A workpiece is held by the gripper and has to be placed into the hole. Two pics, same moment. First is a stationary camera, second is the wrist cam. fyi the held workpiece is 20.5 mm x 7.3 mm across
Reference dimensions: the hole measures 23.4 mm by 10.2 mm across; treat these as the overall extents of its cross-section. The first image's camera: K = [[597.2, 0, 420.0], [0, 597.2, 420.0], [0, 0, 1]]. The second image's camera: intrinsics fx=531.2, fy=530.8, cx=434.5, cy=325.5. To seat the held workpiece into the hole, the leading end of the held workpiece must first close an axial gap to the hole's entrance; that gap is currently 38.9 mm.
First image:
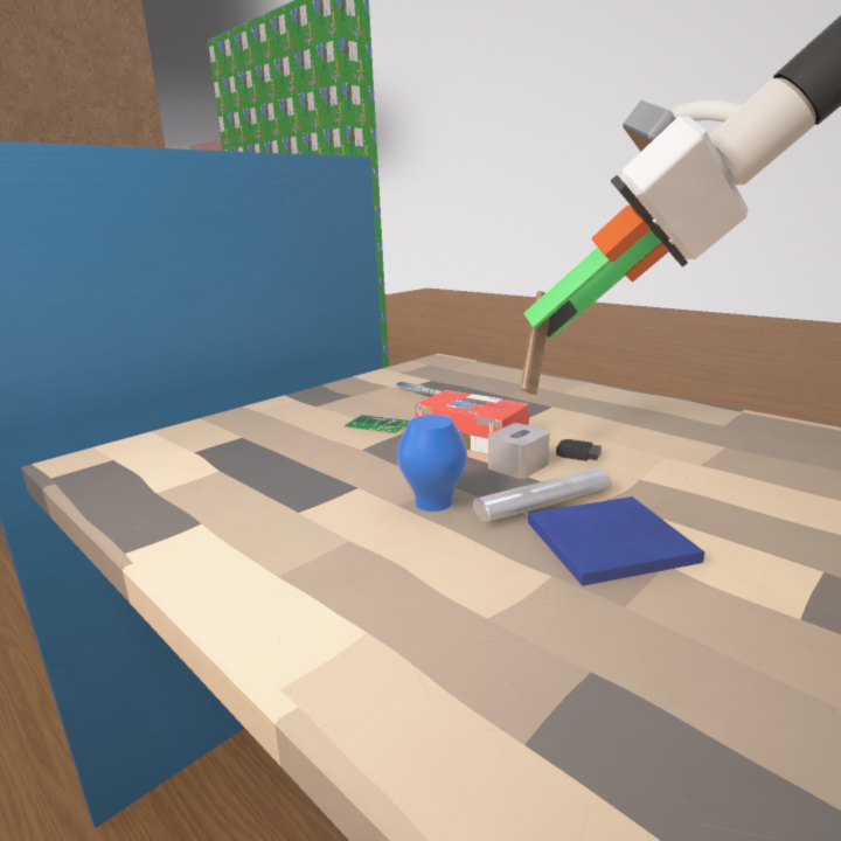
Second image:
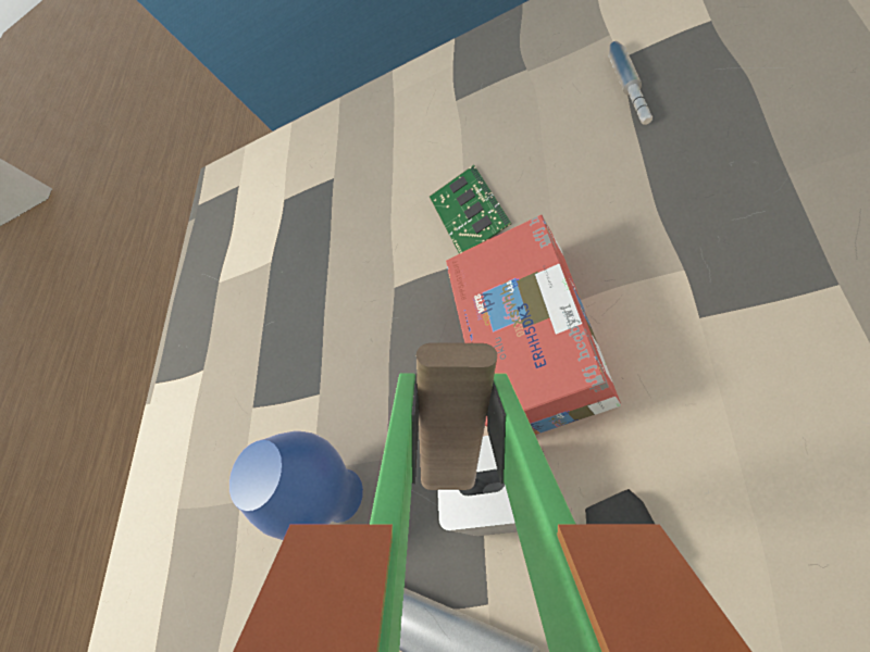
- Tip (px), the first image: (528, 391)
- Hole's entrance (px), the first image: (520, 434)
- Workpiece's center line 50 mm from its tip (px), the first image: (538, 335)
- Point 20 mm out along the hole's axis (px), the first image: (520, 412)
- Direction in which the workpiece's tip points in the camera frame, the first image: [-0.19, 0.97, -0.13]
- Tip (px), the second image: (448, 480)
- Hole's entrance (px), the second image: (481, 482)
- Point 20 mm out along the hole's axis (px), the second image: (461, 474)
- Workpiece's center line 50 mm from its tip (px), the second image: (452, 420)
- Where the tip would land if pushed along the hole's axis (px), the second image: (487, 495)
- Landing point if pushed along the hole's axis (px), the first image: (527, 434)
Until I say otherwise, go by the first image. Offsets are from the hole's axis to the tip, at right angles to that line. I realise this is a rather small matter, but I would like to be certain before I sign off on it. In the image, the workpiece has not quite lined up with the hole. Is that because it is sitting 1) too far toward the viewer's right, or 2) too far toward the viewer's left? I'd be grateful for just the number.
1
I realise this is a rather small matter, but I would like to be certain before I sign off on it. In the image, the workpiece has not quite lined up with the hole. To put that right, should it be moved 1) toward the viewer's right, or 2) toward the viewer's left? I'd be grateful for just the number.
2
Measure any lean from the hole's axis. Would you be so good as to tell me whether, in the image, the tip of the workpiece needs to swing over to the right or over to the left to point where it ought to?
It needs to swing 8° over to the right.
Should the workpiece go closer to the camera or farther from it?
Farther
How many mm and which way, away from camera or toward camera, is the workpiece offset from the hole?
1.0 mm toward the camera.
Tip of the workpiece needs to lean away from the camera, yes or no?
Yes
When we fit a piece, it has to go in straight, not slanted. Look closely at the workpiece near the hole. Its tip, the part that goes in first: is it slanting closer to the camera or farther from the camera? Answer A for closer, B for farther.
A
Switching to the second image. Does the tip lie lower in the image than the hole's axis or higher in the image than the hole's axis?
Lower
